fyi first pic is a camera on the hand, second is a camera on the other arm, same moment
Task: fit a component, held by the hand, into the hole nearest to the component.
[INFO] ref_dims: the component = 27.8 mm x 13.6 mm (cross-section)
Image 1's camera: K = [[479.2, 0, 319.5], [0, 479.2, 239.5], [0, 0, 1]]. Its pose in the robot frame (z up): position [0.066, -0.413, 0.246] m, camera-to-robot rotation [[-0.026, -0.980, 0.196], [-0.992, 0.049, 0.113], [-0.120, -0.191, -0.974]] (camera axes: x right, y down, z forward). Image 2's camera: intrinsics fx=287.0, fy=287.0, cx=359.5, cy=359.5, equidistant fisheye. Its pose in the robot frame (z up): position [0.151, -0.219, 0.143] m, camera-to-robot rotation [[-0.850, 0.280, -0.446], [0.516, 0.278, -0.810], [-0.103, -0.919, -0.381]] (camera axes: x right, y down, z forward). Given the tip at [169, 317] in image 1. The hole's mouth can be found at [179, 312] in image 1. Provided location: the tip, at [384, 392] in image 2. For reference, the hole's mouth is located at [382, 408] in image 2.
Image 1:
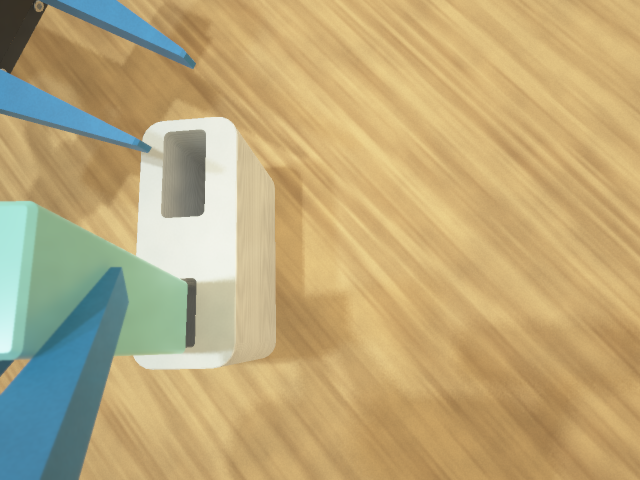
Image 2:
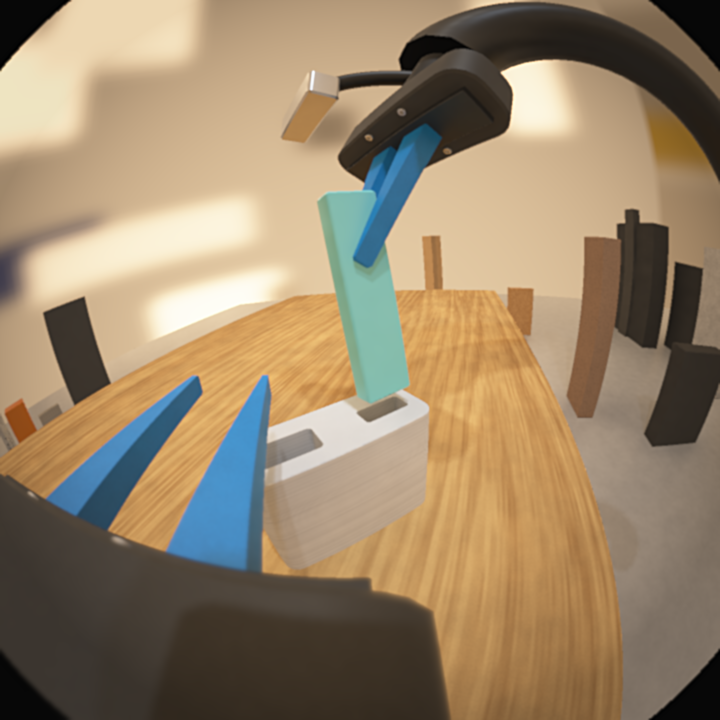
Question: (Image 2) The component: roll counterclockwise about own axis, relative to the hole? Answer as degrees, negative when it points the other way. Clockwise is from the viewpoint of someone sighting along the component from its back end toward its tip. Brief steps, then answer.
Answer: Across its tip, its midline runs from [364, 400] to [402, 384]
Matched to the hole, that would run from [364, 400] to [402, 384]
So it's rolled about 0°
Answer: 0

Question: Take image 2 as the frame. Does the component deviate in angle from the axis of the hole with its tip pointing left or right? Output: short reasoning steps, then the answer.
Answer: Tip at [384, 392]
50 mm back along its center line: [367, 301]
If it were straight, that would be at [376, 301]
The difference has a component of 9.6 px left
At about 2.03 px/mm, that's 9.6 / 2.03 = 4.7 mm
Its back end leans asin(4.7 / 50) = 5° that way, so its tip points right
Answer: Right

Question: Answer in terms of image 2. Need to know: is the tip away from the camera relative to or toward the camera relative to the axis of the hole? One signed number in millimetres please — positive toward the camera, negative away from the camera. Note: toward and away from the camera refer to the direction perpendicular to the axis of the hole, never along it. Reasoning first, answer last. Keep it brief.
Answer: Image 2: tip at [384, 392], hole at [382, 408]
Image 1: tip at [169, 317], hole at [179, 312]
Let g be the gap along the axis, d the offset away from image 2's camera, and s the offset to the right in image 2
s ≈ 1.8 mm
In image 2 it looks 8.8 mm out along the axis: 0.84 g + 0.54 d = 8.8
In image 1 it looks 3.4 mm out along the axis: 0.39 g - 0.83 d + 0.4 s = 3.4
Solving: g = 9.6 mm, d = 1.3 mm
Answer: -1.3

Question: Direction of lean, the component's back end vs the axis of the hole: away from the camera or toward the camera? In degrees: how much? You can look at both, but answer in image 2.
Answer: Away, 6°
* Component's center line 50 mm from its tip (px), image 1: [117, 306]
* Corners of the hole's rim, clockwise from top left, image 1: [164, 279], [196, 277], [194, 347], [161, 348]
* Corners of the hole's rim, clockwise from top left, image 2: [354, 412], [394, 395], [409, 404], [368, 423]
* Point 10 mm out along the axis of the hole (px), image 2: [381, 393]
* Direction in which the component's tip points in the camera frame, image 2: [0.19, 0.94, 0.28]
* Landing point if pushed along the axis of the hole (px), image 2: [385, 407]
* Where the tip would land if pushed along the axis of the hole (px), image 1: [179, 318]

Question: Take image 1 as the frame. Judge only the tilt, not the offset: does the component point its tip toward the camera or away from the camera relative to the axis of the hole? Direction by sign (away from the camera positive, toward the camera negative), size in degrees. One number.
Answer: 7

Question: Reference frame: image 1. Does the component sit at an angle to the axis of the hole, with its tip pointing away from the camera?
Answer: Yes

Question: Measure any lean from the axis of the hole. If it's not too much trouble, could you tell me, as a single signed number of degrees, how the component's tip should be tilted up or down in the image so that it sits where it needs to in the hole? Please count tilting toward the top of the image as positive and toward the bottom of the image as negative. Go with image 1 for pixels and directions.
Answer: +2°

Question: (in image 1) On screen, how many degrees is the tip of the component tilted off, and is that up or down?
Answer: 2°, down

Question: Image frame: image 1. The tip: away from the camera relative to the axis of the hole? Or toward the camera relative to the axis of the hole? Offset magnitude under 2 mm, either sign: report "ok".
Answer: ok
